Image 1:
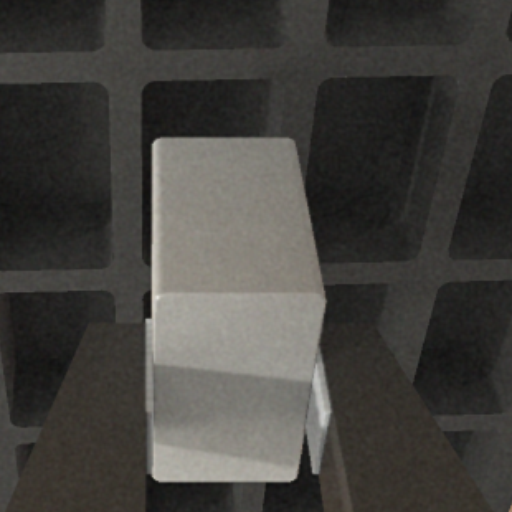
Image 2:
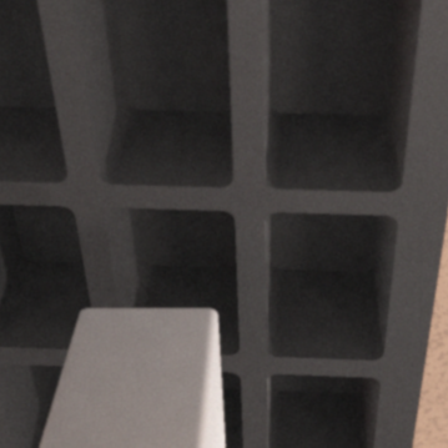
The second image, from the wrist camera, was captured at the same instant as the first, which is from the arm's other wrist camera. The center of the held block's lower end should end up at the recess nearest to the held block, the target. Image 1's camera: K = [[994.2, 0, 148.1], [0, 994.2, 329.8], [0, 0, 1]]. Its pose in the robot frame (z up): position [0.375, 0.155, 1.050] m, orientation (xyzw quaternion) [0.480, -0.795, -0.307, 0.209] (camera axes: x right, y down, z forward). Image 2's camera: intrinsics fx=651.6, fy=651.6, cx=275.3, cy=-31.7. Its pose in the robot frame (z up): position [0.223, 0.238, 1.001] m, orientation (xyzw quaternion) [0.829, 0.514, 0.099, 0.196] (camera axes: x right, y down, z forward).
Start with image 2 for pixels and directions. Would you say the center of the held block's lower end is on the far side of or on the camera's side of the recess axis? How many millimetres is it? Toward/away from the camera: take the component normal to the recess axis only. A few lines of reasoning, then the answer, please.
Image 2: leading end at (157, 382), recess at (176, 286)
Image 1: leading end at (218, 235), recess at (208, 180)
Let g be the gap along the axis, d the offset away from image 2's camera, and s the offset to the right in image 2
s ≈ 0.2 mm
In image 2 it looks 12.1 mm out along the axis: 0.79 g + 0.62 d = 12.1
In image 1 it looks 7.5 mm out along the axis: 0.58 g - 0.76 d - 0.29 s = 7.5
Solving: g = 14.5 mm, d = 1.1 mm
So: far side, 1.1 mm
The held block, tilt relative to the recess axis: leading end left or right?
left
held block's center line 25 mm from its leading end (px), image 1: (229, 369)
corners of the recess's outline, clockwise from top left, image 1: (141, 81), (286, 78), (266, 265), (142, 267)
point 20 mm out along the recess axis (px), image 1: (221, 268)
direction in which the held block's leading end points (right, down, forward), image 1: [0.00, -0.69, 0.73]
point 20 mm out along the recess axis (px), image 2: (148, 419)
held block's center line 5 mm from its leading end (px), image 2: (151, 421)
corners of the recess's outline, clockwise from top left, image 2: (103, 207), (234, 210), (240, 355), (124, 351)
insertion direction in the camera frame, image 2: [0.04, -0.43, 0.90]
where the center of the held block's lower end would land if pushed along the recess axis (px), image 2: (176, 291)
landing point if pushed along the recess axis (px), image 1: (209, 173)
